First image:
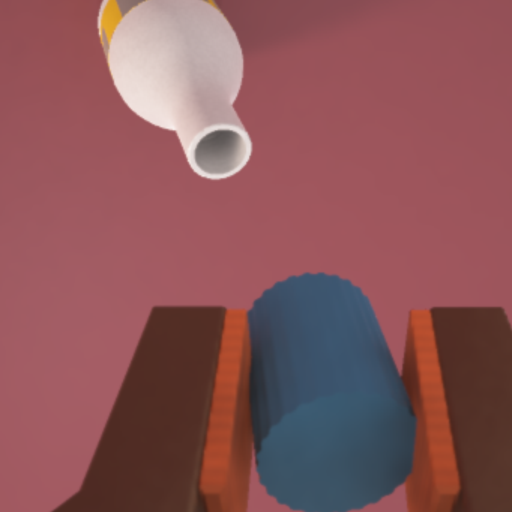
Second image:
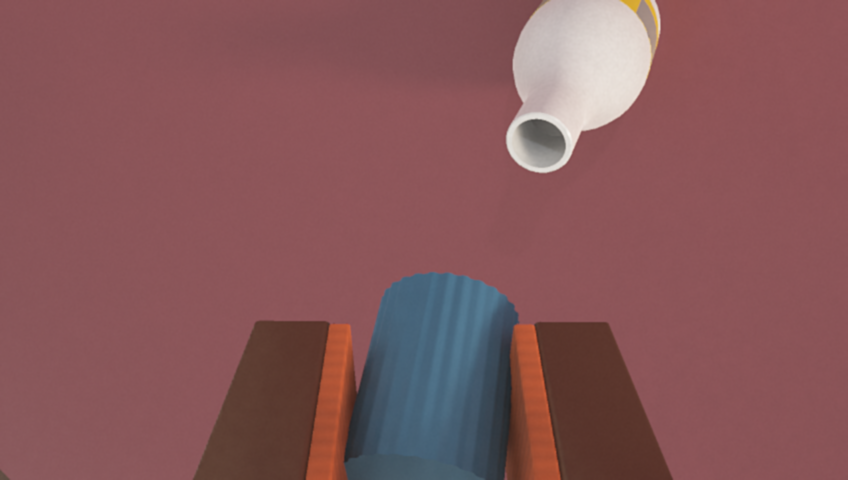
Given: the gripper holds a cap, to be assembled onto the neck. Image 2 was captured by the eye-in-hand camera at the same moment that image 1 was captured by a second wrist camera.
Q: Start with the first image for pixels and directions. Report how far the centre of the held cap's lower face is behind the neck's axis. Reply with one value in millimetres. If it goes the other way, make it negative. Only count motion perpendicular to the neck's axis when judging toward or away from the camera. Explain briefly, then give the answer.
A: The first image: leading end at (309, 328), neck at (220, 152)
The second image: leading end at (449, 314), neck at (538, 143)
Let g be the gap along the axis, d the offset away from the first image's camera, and s the offset to the right in the first image
s ≈ 0.5 mm
In the first image it looks 25.4 mm out along the axis: 0.58 g + 0.82 d = 25.4
In the second image it looks 23.4 mm out along the axis: 0.52 g - 0.71 d + 0.47 s = 23.4
Solving: g = 44.2 mm, d = -0.3 mm
Answer: -0.3
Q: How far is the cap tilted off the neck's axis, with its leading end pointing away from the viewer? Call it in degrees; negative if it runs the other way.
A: 15
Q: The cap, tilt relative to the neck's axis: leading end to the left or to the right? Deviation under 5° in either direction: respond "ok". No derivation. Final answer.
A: right
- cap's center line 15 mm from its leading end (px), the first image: (329, 410)
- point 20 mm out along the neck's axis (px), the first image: (253, 219)
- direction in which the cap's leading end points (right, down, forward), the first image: [-0.16, -0.47, 0.87]
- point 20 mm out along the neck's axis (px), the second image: (506, 206)
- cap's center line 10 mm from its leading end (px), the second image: (436, 386)
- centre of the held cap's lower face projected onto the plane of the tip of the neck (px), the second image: (536, 145)
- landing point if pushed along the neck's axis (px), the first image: (222, 149)
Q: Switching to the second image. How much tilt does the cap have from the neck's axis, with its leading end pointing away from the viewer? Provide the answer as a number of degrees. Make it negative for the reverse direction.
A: -9
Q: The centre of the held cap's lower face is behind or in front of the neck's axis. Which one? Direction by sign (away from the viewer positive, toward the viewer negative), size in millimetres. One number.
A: 0.6
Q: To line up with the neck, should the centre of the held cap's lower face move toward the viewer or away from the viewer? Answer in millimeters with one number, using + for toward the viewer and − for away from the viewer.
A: 0.6
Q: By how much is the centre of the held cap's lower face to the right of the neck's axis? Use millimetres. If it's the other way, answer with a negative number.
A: -0.2
